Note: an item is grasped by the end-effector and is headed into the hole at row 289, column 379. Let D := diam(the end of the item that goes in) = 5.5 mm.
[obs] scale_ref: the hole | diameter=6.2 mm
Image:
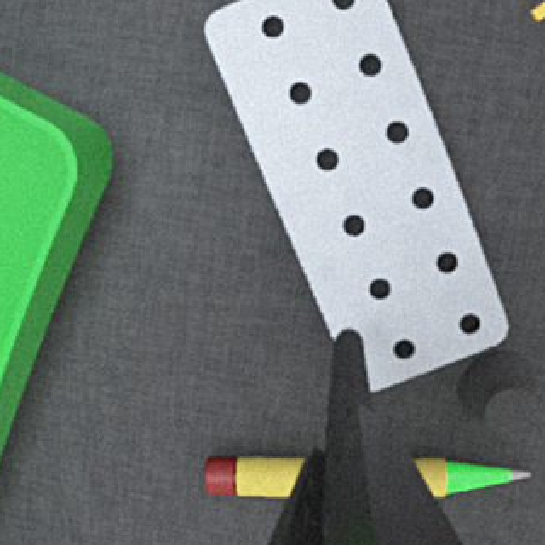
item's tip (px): [348, 336]
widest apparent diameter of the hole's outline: 21 px
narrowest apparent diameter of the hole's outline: 20 px
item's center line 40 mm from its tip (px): [349, 397]
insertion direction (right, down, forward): [-0.01, -0.24, 0.97]
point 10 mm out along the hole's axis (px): [381, 298]
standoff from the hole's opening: 25.8 mm
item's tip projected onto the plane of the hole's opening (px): [348, 307]
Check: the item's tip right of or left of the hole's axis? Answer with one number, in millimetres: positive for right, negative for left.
-10.0
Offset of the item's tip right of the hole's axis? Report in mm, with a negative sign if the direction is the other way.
-10.0
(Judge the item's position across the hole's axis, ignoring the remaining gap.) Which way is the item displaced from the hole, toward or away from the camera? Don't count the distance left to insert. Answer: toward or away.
away
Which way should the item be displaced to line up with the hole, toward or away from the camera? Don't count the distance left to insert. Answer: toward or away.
toward
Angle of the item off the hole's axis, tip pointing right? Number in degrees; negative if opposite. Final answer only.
0
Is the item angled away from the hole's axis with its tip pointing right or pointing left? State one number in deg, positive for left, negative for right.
0
